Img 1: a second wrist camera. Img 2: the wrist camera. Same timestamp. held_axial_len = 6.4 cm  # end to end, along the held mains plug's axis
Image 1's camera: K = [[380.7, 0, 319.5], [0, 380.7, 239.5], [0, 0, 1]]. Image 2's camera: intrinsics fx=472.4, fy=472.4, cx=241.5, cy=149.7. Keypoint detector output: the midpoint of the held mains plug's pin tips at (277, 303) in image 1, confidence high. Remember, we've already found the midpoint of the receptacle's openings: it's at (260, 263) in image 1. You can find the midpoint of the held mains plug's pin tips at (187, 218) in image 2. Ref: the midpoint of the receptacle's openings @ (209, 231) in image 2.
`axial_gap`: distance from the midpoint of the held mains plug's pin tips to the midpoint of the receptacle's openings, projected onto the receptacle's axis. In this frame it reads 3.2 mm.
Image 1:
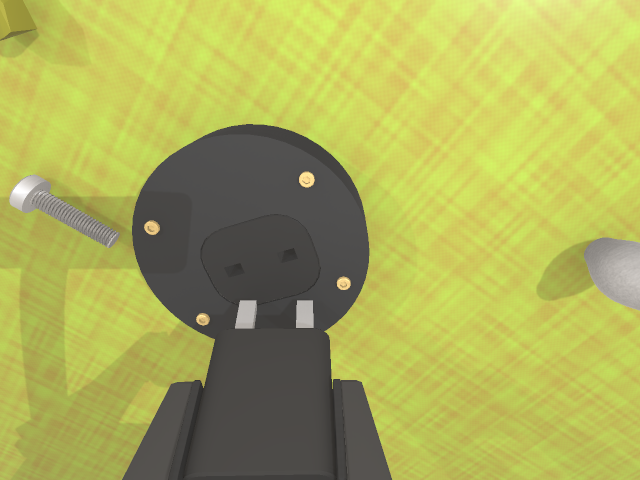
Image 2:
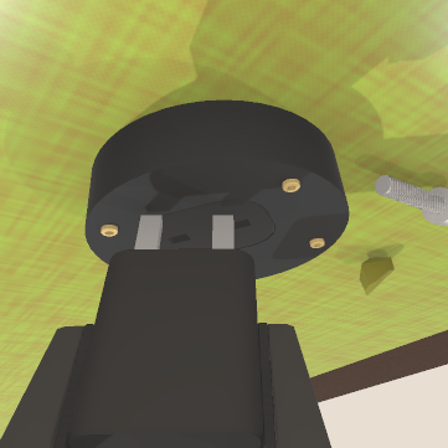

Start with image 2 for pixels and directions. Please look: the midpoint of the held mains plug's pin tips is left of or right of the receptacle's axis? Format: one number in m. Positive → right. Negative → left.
-0.0067

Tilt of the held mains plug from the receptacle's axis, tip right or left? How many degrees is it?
right, 5°

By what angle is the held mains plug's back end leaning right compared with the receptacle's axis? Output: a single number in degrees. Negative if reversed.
-5

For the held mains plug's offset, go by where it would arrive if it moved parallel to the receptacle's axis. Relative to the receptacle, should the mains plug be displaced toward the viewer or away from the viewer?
Away from the viewer

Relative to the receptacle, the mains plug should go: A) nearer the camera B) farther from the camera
B

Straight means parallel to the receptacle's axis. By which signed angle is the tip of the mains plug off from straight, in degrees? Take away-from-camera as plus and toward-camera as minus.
+14°

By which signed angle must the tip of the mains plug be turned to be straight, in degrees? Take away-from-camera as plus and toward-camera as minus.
-14°

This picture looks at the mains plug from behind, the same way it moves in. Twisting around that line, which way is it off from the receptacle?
Clockwise.

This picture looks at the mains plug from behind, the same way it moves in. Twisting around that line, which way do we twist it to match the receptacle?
Counterclockwise.
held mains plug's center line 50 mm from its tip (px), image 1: (265, 433)
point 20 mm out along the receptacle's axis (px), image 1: (249, 291)
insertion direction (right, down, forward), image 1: [0.05, -0.43, 0.90]
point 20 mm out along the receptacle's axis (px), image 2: (212, 288)
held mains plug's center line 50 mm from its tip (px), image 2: (173, 381)
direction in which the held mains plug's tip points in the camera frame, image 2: [-0.02, -0.63, 0.78]
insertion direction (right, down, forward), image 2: [-0.09, -0.79, 0.60]
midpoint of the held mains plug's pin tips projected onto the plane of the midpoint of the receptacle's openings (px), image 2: (187, 209)
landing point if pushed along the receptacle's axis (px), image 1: (278, 298)

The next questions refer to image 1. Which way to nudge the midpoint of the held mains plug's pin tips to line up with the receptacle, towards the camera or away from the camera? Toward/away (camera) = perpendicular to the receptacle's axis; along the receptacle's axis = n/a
towards
